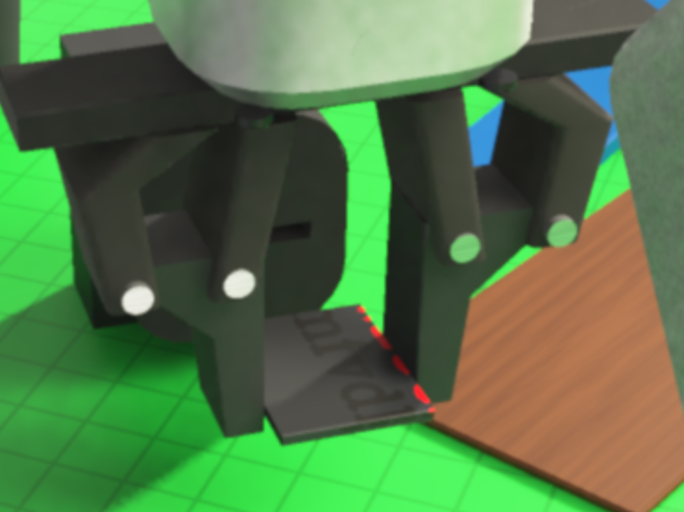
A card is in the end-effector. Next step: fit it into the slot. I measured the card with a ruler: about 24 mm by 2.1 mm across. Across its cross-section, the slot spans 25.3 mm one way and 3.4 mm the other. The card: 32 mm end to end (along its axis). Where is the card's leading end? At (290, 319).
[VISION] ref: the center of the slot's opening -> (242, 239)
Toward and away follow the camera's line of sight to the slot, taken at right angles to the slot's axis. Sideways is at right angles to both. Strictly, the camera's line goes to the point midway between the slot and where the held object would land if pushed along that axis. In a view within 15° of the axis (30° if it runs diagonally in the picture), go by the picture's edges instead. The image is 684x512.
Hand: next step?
It's lined up and straight, so guide it straight in.
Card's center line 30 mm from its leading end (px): (354, 421)
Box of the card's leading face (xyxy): [220, 302, 359, 336]
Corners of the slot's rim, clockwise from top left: (173, 242), (311, 220), (310, 237), (174, 258)
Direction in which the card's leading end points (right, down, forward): [-0.18, -0.48, 0.86]
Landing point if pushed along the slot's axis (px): (242, 240)
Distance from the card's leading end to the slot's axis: 0.2 mm
